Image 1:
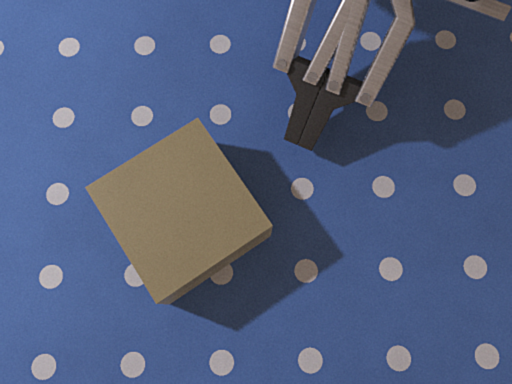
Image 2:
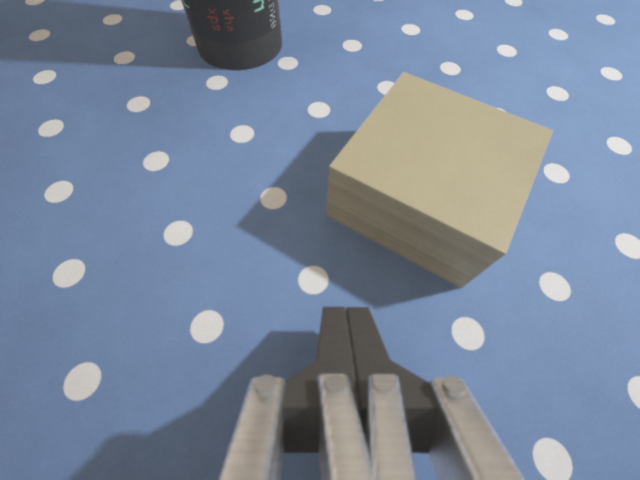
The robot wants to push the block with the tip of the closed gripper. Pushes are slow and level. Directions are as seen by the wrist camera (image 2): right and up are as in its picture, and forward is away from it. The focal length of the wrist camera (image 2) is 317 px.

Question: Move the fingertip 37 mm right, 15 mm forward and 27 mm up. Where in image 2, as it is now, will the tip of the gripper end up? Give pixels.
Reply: (443, 242)

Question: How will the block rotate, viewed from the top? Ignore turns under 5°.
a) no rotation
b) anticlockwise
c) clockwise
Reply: b
